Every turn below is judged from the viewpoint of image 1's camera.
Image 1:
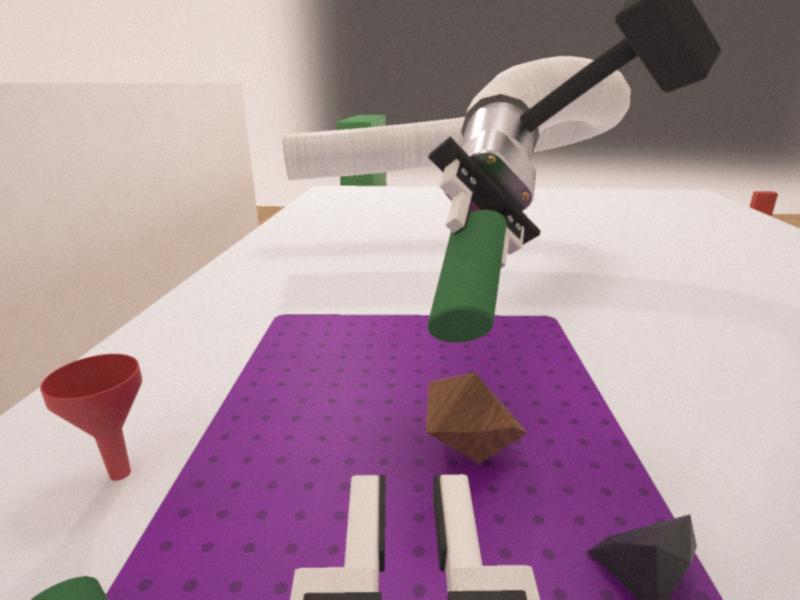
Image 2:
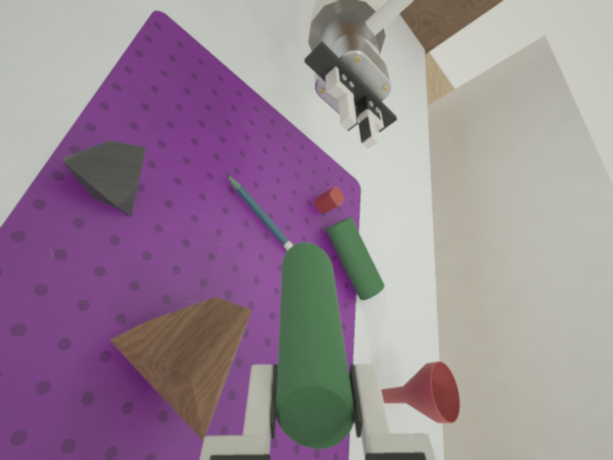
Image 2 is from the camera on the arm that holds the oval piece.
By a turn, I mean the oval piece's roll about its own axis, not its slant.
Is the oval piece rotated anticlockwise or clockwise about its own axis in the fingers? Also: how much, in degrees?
11° clockwise
